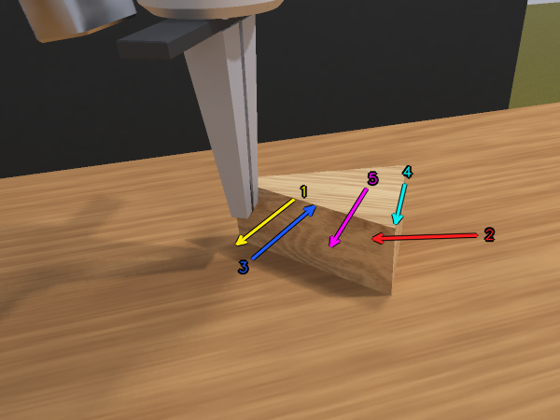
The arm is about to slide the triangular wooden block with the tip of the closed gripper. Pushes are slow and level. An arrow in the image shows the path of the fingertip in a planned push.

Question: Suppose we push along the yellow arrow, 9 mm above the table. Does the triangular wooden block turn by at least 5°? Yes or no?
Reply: Yes
